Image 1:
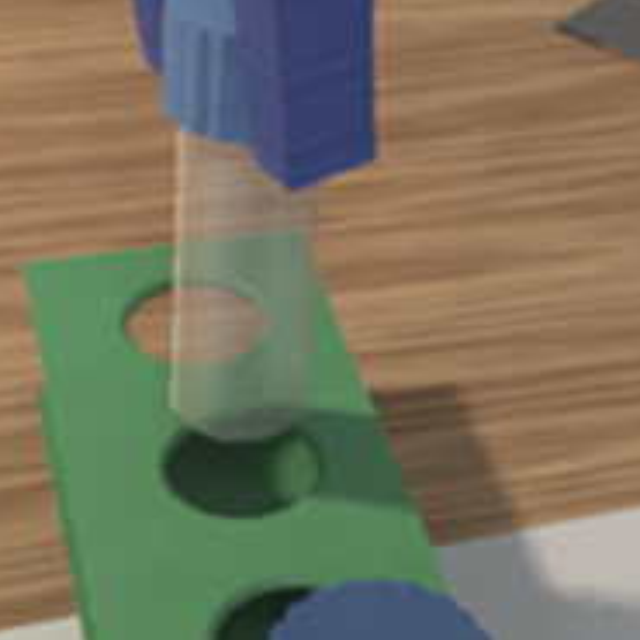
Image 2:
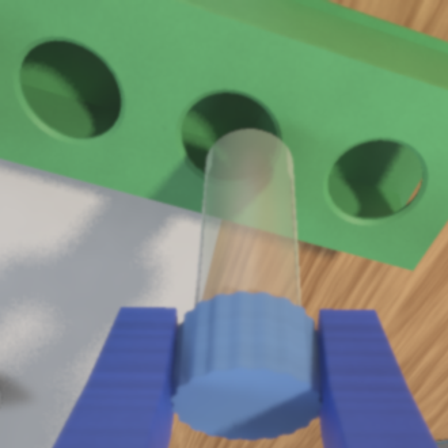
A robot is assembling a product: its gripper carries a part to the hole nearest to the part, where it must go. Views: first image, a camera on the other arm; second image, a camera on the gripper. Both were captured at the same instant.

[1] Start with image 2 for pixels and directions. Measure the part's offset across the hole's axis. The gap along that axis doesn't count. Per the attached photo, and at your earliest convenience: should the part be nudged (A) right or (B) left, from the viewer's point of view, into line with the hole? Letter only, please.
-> B
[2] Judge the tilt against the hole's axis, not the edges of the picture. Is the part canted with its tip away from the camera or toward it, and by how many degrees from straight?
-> Tip toward the camera, 5°
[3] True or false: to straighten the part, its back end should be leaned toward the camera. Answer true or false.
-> true
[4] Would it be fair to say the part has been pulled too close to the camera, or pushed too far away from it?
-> pushed
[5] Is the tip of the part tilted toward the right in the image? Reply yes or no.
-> no
